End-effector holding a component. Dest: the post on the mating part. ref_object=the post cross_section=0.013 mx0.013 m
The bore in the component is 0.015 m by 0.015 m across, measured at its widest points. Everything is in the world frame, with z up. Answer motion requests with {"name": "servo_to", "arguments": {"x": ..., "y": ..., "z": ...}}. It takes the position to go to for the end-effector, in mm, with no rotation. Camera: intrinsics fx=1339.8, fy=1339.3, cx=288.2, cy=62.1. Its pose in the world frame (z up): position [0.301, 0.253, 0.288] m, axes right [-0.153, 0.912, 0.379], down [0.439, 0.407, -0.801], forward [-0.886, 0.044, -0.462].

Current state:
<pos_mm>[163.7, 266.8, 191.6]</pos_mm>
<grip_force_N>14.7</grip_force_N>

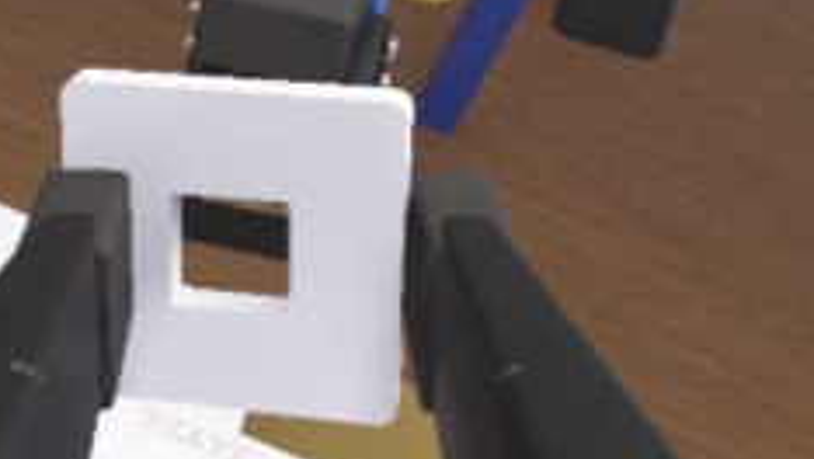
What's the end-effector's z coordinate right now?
191.6

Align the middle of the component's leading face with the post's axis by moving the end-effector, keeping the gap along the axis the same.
{"name": "servo_to", "arguments": {"x": 162.2, "y": 265.2, "z": 199.9}}
